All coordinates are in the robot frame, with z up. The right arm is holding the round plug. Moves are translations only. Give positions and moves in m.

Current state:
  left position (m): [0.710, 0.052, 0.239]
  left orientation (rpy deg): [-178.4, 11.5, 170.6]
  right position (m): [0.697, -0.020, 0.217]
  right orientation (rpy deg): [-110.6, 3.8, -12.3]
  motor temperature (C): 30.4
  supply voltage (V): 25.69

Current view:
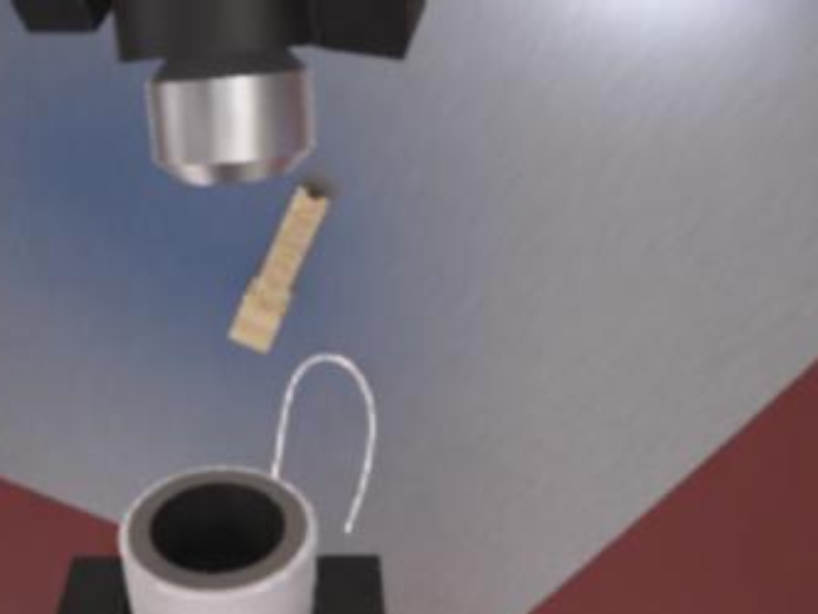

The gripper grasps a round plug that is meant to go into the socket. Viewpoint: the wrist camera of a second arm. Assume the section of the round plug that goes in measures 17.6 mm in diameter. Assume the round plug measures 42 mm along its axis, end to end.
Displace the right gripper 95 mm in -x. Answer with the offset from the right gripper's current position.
[-0.095, 0.000, 0.000]
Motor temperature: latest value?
30.4 C
